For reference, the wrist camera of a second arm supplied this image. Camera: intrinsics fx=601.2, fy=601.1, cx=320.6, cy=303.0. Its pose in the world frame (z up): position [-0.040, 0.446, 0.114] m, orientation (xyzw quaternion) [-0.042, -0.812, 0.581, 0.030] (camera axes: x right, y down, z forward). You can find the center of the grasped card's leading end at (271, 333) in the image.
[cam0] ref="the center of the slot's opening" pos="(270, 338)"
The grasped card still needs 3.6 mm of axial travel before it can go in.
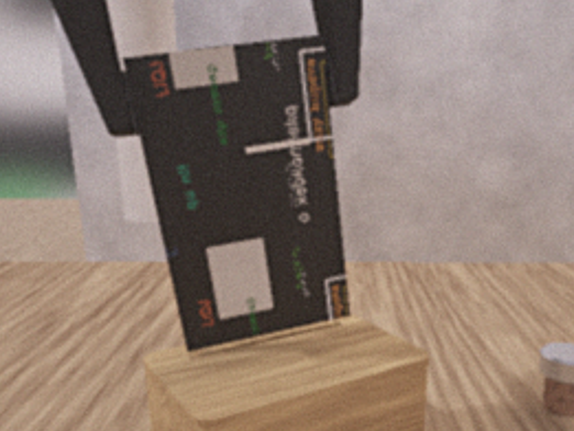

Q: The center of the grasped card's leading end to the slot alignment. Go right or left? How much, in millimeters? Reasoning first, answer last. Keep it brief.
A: Tip at (271, 333), slot at (270, 338)
Gap along the axis ≈ 3.6 mm
Pushed straight in, it lands at (271, 343)
Its miss has a component of 0.2 px right
Scale that way ≈ 3.06 px/mm
Offset = 0.2 / 3.06 = 0.1 mm
Final answer: 0.1 mm left

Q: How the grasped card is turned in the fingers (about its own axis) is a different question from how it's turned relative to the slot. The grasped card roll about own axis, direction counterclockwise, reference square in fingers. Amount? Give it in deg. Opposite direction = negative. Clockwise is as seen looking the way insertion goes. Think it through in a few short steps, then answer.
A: Across its tip, its midline runs from (191, 351) to (346, 317)
Square in the fingers, that would run from (191, 351) to (346, 317)
So it's rolled about 0°
Final answer: 0

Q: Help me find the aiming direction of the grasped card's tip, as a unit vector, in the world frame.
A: [-0.12, -0.06, -0.99]

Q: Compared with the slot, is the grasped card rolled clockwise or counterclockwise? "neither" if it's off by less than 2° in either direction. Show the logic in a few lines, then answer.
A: Across its tip, its midline runs from (191, 351) to (346, 317)
Matched to the slot, that would run from (196, 360) to (336, 310)
So it's rolled about 16° clockwise
Final answer: Clockwise

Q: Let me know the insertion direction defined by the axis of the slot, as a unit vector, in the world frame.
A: [0.00, 0.00, -1.00]

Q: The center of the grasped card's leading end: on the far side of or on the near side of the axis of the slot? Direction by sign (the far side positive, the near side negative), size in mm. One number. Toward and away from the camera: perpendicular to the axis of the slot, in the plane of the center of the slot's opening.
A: -4.3

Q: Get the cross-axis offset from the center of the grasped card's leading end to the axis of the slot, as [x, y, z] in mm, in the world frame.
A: [0.0, -4.3, 0.0]

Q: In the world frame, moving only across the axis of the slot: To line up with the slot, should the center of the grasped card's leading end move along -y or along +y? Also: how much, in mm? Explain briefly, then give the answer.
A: Move right ≈ -0.1 mm, along [-1.00, 0.01, 0.00]
Move to the far side ≈ 4.3 mm, along [-0.01, -1.00, 0.00]
y: -0.1 × 0.01 + 4.3 × -1.0 = -4.3 mm
Final answer: 4.3 mm -y

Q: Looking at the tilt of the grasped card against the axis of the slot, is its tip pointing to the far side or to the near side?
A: Far side

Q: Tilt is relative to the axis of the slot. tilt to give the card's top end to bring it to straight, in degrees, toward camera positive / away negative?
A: -3°

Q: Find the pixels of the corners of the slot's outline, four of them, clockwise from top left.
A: (188, 355), (338, 321), (343, 324), (191, 358)

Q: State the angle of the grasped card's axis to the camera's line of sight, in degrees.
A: 65

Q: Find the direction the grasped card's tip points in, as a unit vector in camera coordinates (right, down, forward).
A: [0.11, 0.92, 0.38]

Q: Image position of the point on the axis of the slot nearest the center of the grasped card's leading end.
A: (270, 328)

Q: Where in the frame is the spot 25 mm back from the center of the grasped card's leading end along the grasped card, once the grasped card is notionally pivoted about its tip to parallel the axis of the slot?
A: (268, 258)
